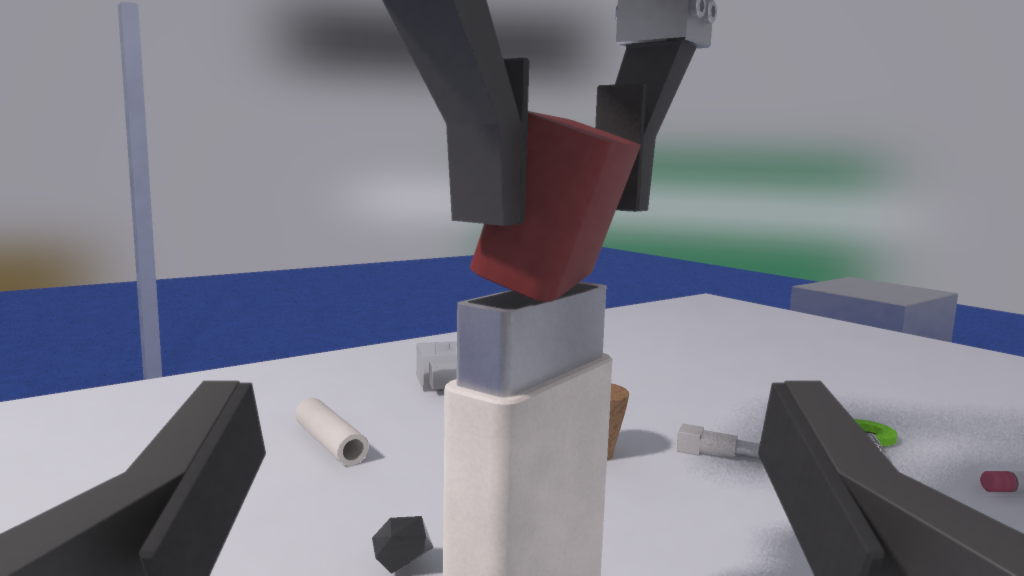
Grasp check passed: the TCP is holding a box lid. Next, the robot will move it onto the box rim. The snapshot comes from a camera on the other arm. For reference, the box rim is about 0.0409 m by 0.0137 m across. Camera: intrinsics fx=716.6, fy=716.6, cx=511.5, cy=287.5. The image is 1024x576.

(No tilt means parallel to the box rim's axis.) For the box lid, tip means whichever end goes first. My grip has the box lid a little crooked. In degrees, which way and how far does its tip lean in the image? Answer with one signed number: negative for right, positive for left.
17.3°
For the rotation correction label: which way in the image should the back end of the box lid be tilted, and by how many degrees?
Left, 17.3°
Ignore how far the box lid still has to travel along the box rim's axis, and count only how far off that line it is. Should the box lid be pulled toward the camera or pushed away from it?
pulled
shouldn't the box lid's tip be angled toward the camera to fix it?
yes
